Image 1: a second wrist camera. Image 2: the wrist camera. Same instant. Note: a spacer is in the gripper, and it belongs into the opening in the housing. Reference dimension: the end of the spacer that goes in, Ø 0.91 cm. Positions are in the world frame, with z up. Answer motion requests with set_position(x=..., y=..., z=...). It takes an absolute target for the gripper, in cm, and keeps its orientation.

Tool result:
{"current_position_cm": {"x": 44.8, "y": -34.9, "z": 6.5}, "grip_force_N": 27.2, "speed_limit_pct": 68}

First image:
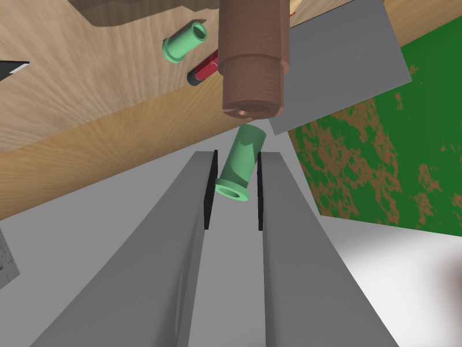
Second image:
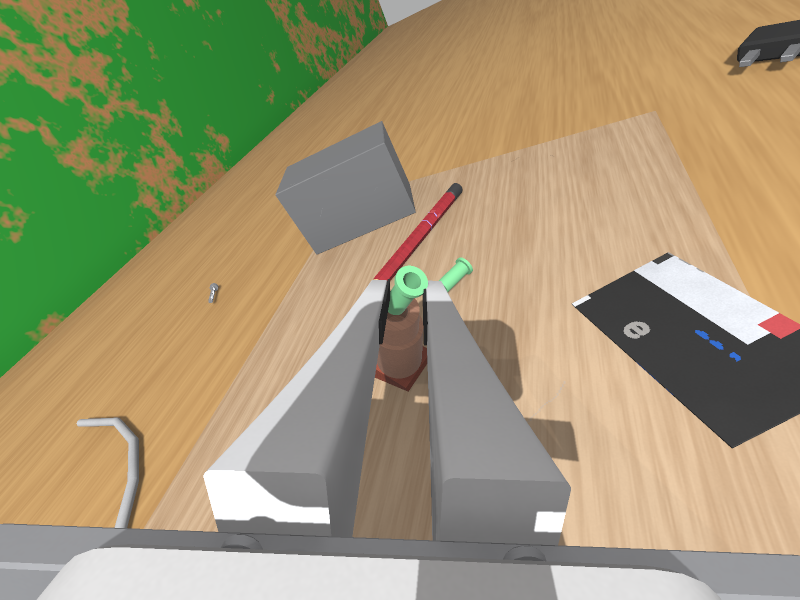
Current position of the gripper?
{"x": 44.8, "y": -34.9, "z": 6.5}
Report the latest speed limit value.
68%
